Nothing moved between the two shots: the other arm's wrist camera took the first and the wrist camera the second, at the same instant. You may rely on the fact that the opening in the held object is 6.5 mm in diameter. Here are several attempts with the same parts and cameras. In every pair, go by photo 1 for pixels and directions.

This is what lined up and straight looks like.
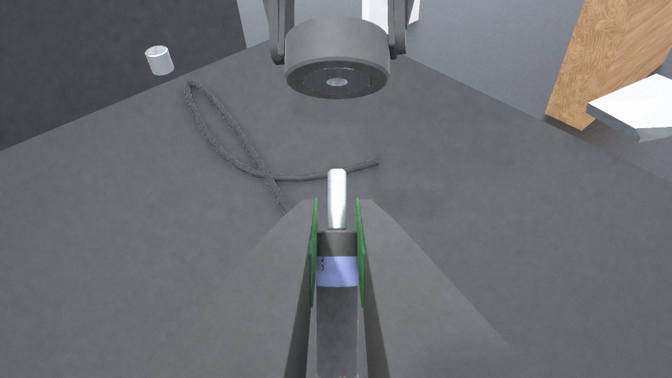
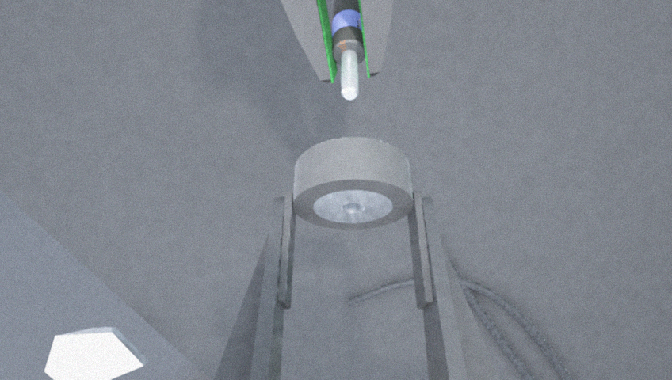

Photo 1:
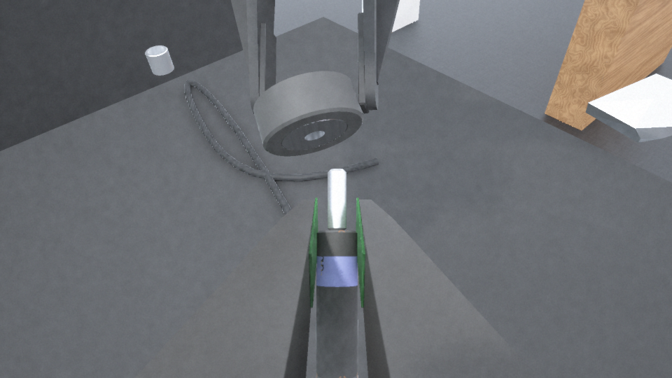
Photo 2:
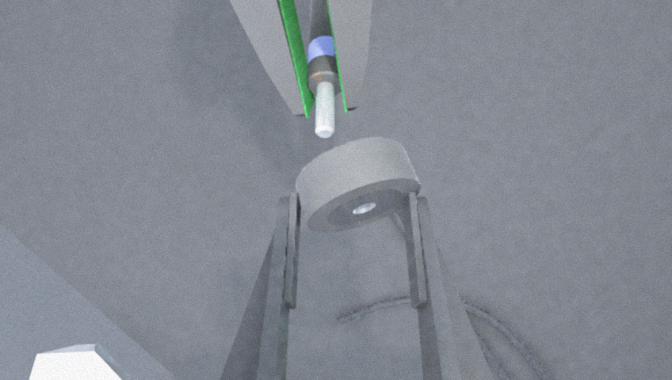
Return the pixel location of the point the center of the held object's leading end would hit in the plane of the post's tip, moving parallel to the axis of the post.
(314, 171)
